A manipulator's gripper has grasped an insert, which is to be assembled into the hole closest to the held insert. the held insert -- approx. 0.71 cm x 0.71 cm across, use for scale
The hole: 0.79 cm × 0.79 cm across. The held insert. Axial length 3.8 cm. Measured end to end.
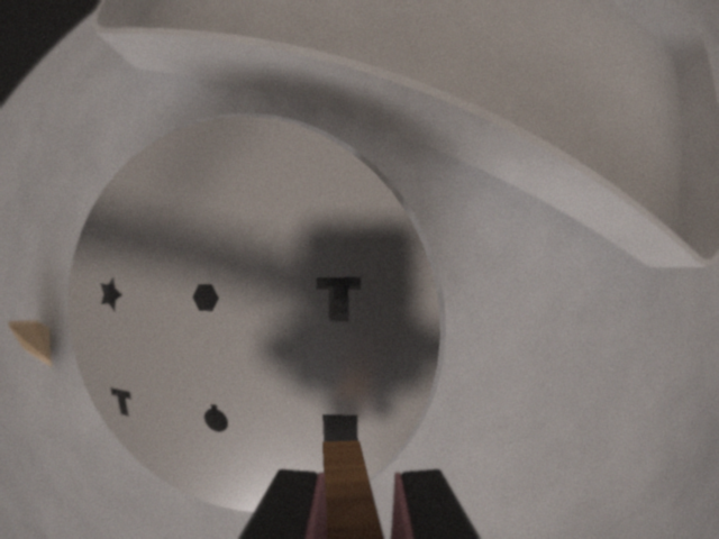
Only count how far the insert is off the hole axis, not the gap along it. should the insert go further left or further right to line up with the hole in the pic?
further left
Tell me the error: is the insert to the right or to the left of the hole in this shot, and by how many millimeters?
To the right, 0.7 millimeters
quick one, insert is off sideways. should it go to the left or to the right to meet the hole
to the left
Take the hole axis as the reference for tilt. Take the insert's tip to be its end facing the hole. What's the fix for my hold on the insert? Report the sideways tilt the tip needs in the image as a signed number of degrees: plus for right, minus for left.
7°
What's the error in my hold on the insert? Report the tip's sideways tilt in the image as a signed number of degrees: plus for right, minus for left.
-7°
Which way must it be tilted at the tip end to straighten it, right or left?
right
